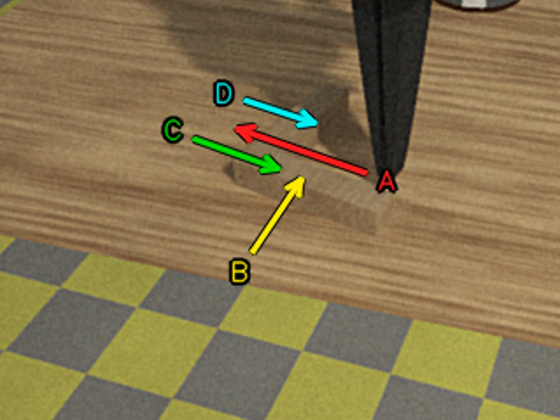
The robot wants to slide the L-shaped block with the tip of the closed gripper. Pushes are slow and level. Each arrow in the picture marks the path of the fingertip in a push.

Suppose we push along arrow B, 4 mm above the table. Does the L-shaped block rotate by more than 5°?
No
